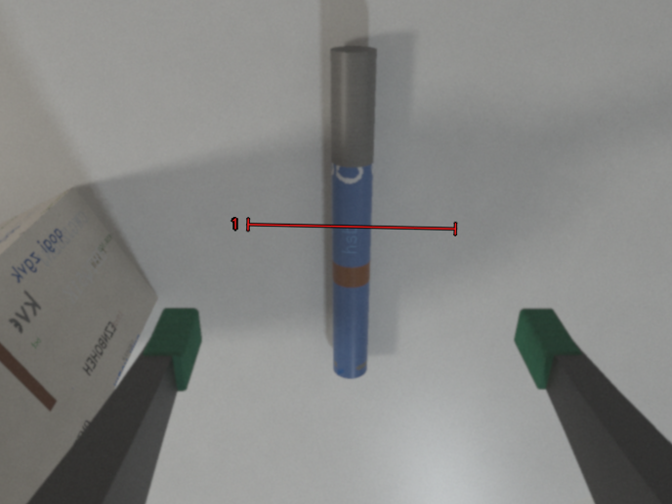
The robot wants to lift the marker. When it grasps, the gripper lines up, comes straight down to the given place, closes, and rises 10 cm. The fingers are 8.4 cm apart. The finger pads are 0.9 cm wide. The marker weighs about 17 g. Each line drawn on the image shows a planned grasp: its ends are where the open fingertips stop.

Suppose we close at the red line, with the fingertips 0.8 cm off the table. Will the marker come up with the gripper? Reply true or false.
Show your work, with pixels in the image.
Open fingertips: (248, 224) and (455, 228)
Way in: clear.
The fingers overlap it by 0.8 cm from their tips.
Width at the pads: 1.5 cm
Once gripped, the pads press on it about 5° from head-on.
Weight: about 17 g
Center of mass: (351, 231), 0.2 cm horizontally from the middle of where it's gripped
The pads can hold that.
Answer: true
